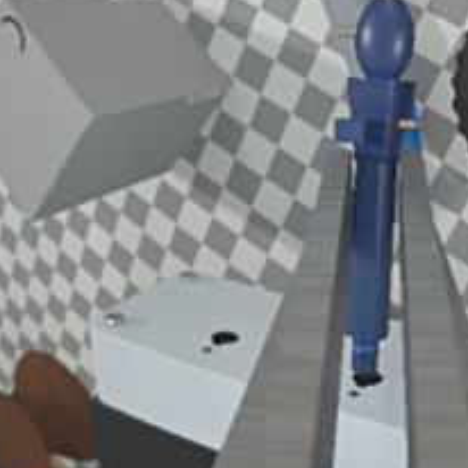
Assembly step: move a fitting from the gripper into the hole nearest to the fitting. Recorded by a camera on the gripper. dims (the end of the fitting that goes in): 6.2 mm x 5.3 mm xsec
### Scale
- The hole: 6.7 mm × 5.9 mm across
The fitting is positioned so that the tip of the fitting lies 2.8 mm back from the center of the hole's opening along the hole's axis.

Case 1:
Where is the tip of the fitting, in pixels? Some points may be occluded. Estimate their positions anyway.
x=364, y=369
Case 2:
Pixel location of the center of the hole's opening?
x=367, y=377
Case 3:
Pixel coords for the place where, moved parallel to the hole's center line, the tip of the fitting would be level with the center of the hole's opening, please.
x=363, y=381
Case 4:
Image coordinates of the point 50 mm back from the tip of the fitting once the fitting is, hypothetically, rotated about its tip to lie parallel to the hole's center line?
x=374, y=119
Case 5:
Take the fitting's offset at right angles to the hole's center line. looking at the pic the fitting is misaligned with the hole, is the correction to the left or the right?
to the right
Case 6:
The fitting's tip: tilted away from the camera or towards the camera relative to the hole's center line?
Towards
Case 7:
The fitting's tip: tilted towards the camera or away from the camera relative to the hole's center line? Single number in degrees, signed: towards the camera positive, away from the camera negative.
11
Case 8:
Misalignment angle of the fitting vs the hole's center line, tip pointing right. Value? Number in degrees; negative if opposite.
-1
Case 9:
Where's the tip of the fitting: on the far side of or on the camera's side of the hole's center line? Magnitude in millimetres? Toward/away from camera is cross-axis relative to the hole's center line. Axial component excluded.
Camera's side, 1.3 mm
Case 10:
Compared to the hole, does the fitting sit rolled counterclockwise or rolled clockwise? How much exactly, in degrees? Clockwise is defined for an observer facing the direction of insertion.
Hard to tell from this view: probably between 13° clockwise and 20° counterclockwise. I'd look again from closer, or from another side.
